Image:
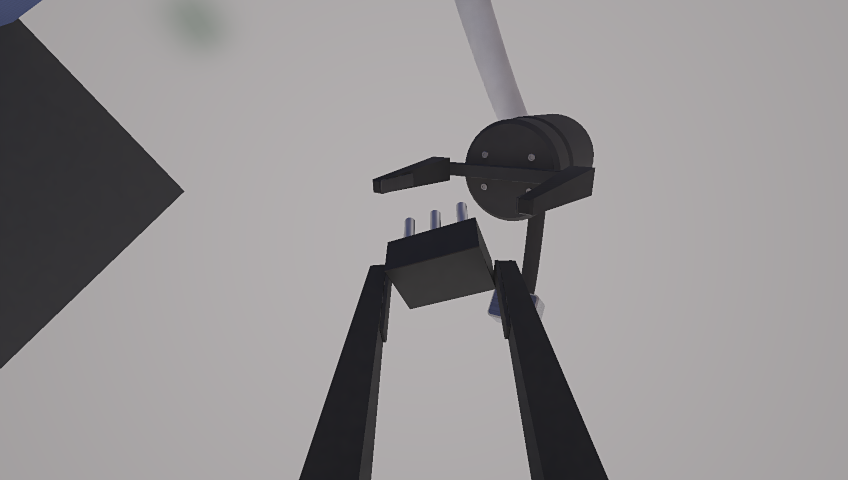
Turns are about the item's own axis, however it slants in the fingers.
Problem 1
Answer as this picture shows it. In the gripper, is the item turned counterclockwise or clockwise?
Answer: counterclockwise
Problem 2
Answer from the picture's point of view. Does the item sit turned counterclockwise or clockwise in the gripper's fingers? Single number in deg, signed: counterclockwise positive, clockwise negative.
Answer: +18
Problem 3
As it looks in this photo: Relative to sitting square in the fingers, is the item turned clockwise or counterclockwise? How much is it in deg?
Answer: counterclockwise, 18°
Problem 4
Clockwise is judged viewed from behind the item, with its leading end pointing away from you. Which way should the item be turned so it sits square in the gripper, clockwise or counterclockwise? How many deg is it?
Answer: clockwise, 18°
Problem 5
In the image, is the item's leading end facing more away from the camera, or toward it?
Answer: away
